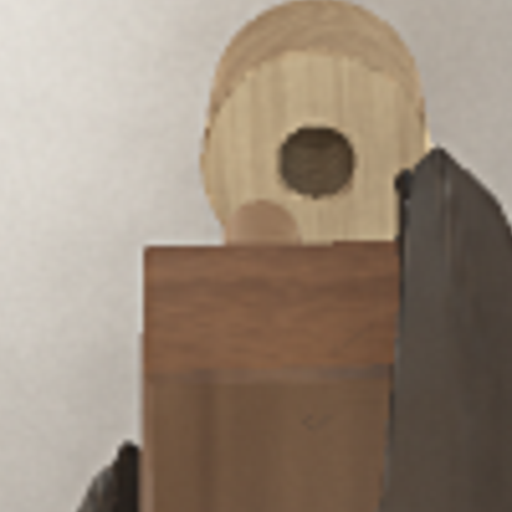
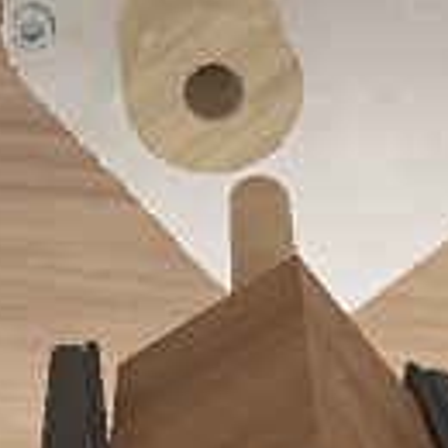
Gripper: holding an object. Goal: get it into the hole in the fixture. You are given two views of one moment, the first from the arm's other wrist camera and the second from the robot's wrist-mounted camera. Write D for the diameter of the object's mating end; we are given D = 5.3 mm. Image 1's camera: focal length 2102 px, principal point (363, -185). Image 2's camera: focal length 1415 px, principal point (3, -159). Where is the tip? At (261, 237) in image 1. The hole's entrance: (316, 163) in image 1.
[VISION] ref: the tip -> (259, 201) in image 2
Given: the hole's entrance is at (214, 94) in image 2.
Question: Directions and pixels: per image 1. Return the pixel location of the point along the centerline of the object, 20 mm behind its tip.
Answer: (276, 335)
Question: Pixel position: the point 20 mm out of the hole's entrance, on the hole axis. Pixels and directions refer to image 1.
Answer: (316, 264)
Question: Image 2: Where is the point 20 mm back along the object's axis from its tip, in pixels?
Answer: (268, 333)
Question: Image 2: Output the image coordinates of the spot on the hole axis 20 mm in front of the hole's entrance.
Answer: (241, 195)
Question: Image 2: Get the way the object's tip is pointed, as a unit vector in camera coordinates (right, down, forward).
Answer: [0.14, -0.24, 0.96]
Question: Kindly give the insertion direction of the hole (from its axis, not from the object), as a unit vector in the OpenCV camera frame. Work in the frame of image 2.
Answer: [0.03, -0.25, 0.97]
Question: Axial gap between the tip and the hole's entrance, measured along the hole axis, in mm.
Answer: 16 mm
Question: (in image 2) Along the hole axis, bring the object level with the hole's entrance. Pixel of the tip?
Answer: (236, 122)
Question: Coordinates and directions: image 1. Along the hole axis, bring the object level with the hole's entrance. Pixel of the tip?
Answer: (266, 161)
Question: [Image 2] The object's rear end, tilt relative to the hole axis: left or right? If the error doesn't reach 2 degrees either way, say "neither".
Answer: Left
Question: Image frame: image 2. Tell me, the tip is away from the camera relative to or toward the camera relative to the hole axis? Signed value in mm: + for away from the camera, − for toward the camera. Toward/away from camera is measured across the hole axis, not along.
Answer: 4
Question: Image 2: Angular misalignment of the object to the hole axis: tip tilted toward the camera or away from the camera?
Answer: Away
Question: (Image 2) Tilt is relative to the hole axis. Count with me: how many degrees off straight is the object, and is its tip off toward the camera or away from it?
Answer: 2 degrees, away from the camera.
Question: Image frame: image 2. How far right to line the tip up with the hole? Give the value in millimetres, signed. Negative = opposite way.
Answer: -1
